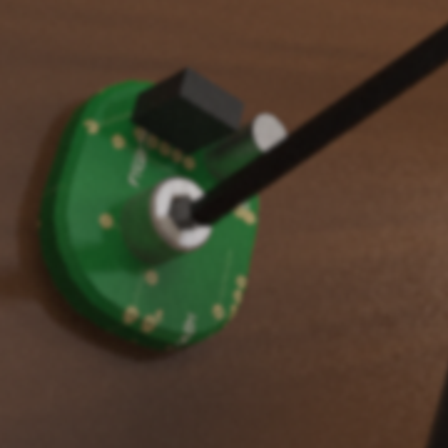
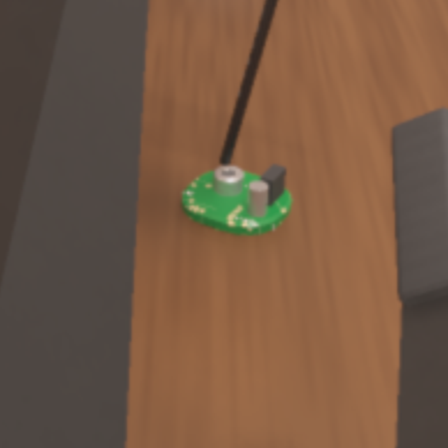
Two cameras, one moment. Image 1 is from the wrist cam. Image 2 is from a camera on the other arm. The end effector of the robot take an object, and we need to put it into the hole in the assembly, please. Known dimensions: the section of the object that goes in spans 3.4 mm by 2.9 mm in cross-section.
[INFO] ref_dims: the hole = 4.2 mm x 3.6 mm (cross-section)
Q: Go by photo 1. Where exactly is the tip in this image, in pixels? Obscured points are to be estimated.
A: (198, 216)
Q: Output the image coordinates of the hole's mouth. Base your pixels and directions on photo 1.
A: (184, 212)
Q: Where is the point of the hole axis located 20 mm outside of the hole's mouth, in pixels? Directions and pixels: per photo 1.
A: (322, 145)
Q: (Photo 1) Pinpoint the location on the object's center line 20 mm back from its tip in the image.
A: (343, 115)
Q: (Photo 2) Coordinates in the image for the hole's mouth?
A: (228, 172)
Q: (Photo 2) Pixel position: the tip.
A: (224, 162)
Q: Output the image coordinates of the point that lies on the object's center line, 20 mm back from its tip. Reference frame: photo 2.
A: (241, 103)
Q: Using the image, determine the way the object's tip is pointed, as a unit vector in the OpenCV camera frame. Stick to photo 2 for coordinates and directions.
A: [-0.26, 0.82, 0.51]
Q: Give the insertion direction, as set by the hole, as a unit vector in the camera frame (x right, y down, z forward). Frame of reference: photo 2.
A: [-0.07, 0.90, 0.43]
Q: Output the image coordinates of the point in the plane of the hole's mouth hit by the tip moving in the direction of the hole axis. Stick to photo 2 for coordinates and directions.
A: (224, 171)
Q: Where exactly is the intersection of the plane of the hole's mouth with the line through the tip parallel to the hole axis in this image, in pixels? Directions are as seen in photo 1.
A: (181, 224)
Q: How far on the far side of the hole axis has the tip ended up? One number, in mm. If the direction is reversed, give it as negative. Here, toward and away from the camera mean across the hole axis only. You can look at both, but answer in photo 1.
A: -1.0
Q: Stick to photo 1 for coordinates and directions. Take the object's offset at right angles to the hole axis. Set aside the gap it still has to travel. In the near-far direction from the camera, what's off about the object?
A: It's too near the camera.
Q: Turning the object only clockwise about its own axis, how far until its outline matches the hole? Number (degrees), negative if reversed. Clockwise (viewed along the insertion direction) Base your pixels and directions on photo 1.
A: 0
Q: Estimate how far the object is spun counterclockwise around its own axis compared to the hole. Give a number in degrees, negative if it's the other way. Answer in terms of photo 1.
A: 0
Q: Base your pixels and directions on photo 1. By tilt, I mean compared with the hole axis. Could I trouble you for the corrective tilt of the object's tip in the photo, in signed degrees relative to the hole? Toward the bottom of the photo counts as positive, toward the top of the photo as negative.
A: -8°
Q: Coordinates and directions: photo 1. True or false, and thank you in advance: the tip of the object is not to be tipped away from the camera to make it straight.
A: False
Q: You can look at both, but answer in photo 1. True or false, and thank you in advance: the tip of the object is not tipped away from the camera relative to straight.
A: True
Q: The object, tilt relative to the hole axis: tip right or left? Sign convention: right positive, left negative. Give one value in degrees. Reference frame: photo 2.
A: -11
